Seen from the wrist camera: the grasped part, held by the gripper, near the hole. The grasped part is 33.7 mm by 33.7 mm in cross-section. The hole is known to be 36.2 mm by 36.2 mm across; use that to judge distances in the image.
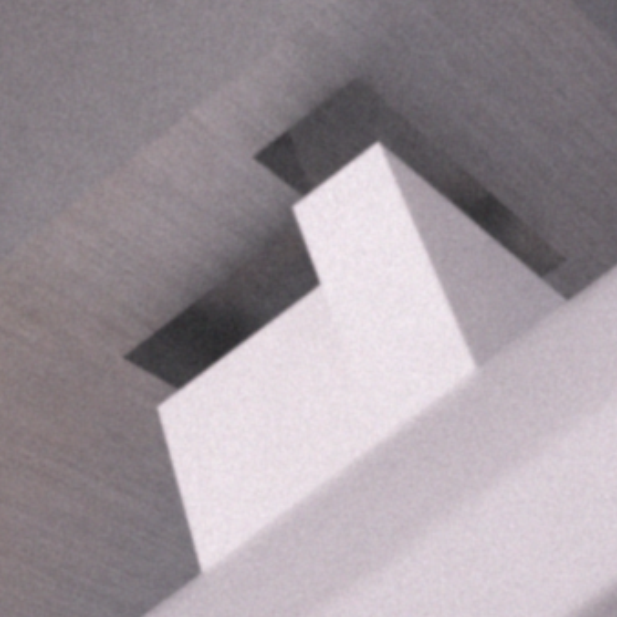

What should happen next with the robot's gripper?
It's lined up and straight, so guide it straight in.
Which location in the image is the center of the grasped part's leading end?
(345, 335)
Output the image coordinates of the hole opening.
(324, 285)
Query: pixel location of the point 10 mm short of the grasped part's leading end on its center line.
(374, 412)
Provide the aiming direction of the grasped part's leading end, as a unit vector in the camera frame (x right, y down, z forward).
[-0.39, -0.68, 0.62]
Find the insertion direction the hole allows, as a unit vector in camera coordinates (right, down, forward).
[-0.39, -0.68, 0.62]
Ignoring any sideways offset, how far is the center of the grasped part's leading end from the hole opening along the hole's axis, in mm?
6.7 mm
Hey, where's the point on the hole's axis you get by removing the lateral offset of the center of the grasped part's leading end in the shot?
(343, 334)
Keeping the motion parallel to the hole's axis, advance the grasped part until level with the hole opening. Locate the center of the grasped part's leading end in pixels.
(327, 286)
